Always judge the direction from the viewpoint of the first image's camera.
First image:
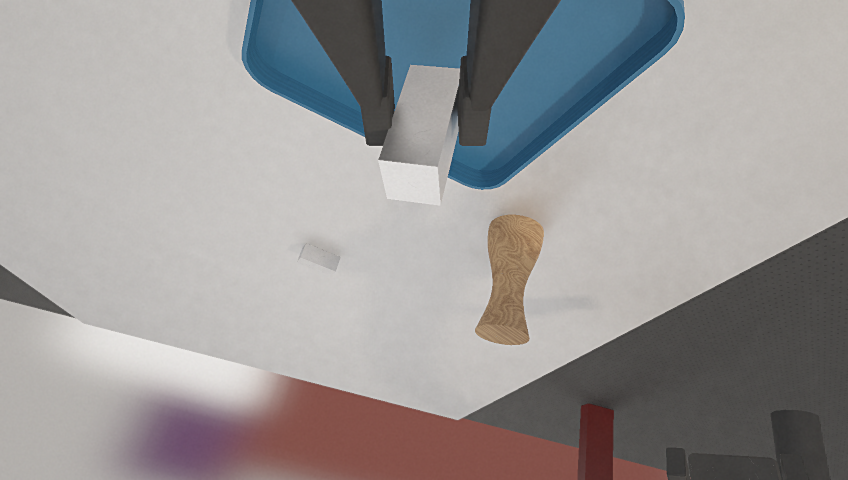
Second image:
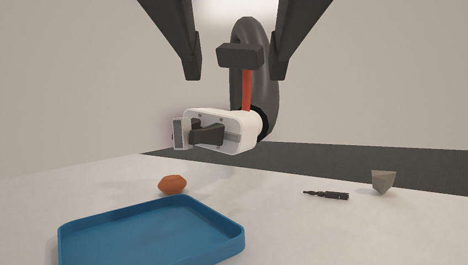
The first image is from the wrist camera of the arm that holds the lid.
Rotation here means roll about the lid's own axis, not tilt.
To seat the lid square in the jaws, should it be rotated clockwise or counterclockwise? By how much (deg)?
counterclockwise, 12°
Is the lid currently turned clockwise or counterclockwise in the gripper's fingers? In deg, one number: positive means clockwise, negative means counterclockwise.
12
